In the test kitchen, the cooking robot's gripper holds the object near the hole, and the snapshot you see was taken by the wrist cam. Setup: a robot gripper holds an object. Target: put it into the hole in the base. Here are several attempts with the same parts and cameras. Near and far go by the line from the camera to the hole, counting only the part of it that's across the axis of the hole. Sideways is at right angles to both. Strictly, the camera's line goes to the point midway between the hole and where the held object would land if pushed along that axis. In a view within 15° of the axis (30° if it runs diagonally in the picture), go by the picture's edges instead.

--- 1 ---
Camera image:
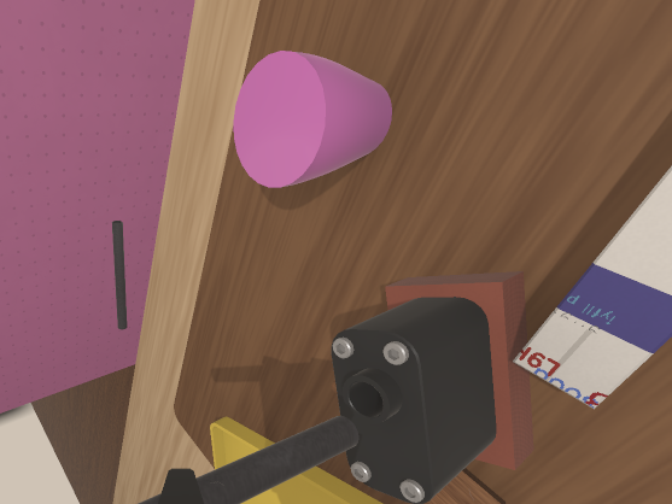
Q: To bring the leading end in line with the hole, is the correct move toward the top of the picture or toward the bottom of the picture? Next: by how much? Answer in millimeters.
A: up, 4.0 mm

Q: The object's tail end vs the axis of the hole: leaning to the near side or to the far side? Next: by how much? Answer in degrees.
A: 0°

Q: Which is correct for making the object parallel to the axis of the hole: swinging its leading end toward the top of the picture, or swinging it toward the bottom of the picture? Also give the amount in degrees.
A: up, 5°
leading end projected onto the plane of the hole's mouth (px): (372, 414)
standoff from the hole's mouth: 11.9 mm

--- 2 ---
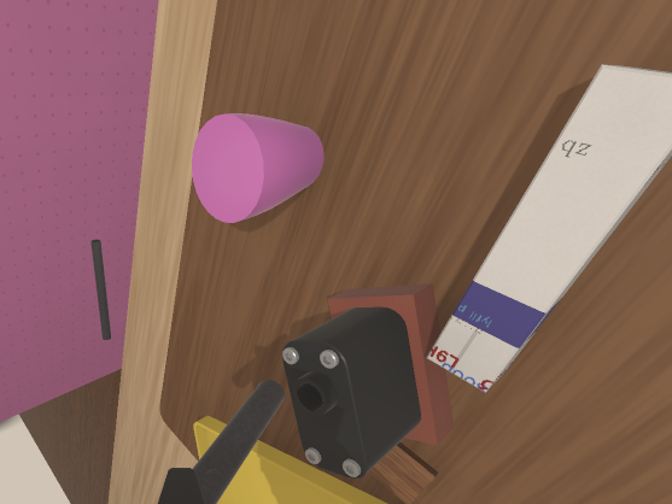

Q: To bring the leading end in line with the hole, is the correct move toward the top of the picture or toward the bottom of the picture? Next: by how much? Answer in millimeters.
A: down, 7.5 mm

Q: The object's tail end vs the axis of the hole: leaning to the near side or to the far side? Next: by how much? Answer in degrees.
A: near side, 16°

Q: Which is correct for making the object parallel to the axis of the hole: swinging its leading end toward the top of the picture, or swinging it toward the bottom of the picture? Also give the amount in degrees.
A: down, 14°
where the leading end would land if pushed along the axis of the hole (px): (314, 365)
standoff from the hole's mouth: 21.3 mm

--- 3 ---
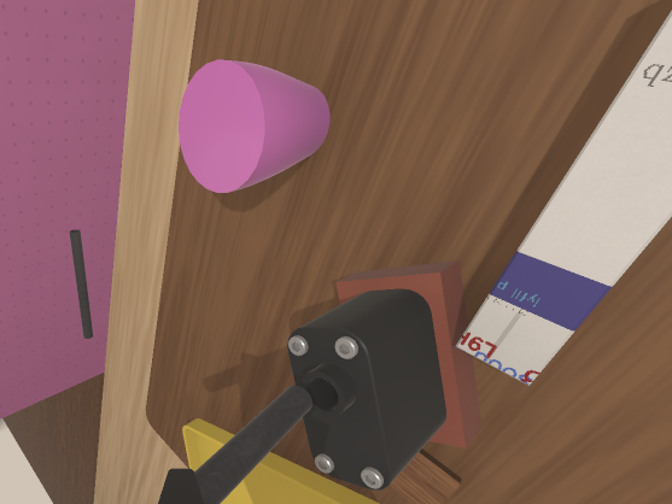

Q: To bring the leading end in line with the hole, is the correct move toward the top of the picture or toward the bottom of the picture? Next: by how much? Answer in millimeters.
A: down, 2.7 mm

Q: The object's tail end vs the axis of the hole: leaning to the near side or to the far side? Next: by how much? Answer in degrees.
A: near side, 7°

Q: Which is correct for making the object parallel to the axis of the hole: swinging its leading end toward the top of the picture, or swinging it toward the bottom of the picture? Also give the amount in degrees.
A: down, 6°
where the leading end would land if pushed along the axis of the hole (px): (309, 390)
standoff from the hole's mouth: 5.6 mm

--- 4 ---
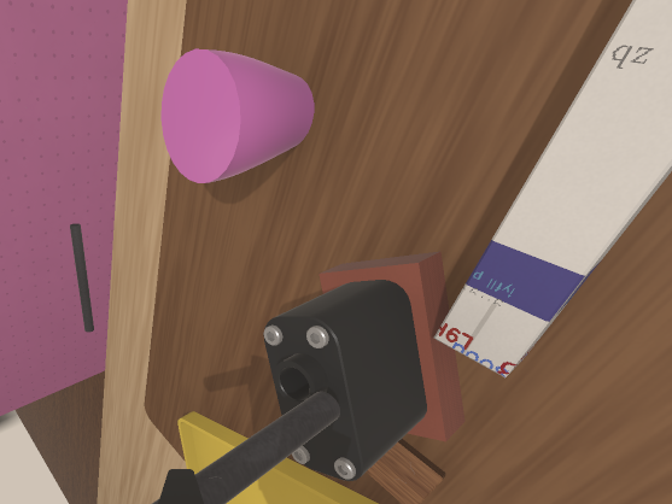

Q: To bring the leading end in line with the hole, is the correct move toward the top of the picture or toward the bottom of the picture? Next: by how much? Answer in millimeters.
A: up, 9.5 mm

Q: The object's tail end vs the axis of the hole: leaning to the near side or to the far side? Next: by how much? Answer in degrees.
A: 0°

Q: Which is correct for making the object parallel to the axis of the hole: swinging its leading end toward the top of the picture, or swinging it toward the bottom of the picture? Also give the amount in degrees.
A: 0°
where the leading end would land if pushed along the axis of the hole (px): (326, 405)
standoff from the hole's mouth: 0.1 mm

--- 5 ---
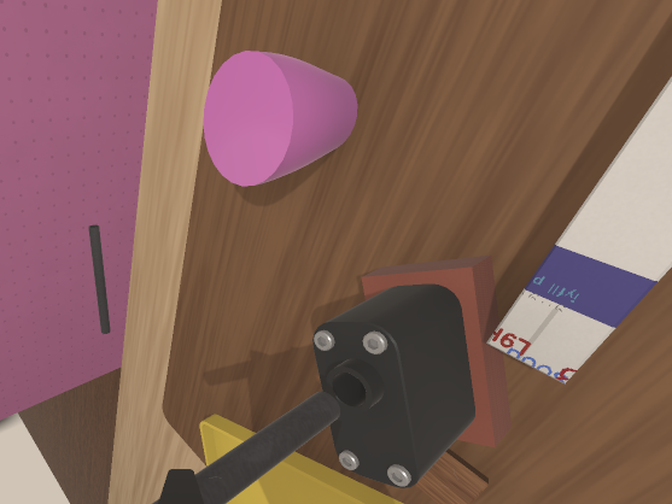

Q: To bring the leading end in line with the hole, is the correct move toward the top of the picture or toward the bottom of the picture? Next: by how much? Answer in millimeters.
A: 0.0 mm

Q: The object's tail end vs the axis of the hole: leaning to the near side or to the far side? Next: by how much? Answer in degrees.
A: 0°

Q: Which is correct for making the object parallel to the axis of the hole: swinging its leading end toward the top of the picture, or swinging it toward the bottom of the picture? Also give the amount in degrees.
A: 0°
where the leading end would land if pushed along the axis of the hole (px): (348, 390)
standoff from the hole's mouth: 10.4 mm

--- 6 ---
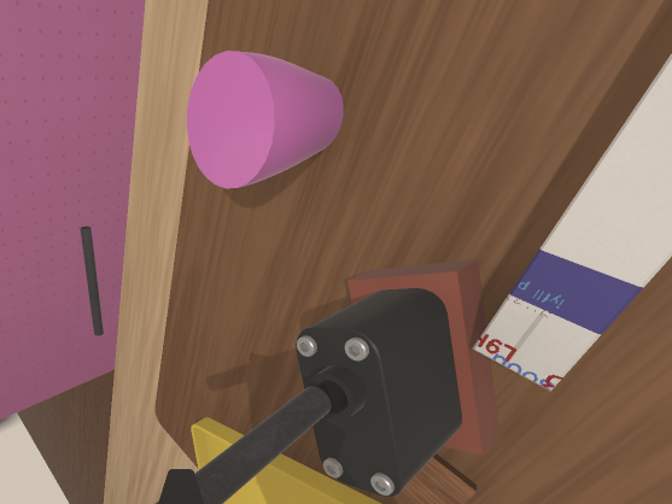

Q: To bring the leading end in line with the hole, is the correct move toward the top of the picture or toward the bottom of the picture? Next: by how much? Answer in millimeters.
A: down, 1.3 mm

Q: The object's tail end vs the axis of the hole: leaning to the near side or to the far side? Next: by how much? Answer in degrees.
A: near side, 2°

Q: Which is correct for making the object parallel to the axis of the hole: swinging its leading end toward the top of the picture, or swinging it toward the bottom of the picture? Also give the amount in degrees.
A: down, 3°
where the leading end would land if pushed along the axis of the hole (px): (325, 394)
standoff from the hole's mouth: 3.9 mm

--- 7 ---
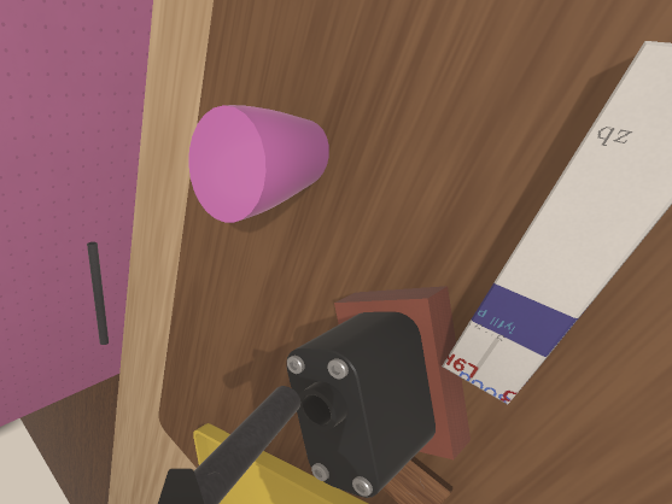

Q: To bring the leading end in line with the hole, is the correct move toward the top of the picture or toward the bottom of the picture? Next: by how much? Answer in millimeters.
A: down, 7.3 mm

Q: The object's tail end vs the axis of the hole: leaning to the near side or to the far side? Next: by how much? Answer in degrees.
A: near side, 12°

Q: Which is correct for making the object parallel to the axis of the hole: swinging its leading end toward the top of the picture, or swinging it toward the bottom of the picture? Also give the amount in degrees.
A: down, 9°
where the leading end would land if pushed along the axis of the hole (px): (313, 381)
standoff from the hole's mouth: 12.7 mm

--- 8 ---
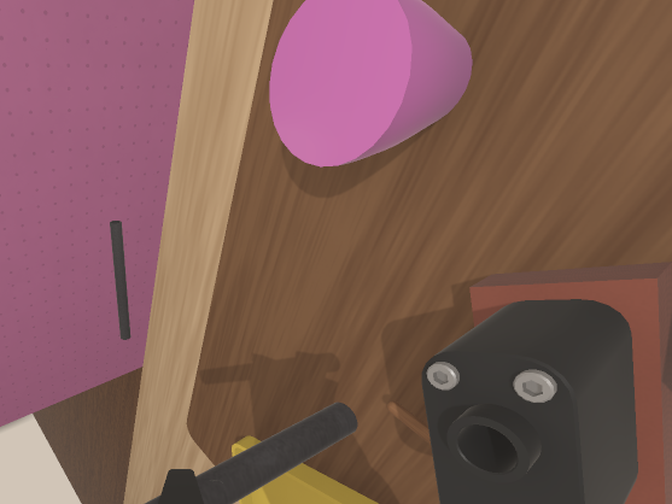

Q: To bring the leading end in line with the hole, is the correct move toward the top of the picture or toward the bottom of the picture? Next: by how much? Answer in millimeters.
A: down, 22.7 mm

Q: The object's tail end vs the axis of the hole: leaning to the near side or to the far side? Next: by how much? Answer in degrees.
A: far side, 2°

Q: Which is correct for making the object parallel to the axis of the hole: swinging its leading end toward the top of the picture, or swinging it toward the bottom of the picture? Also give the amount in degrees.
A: up, 4°
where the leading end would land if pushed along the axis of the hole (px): (348, 414)
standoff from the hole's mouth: 2.1 mm
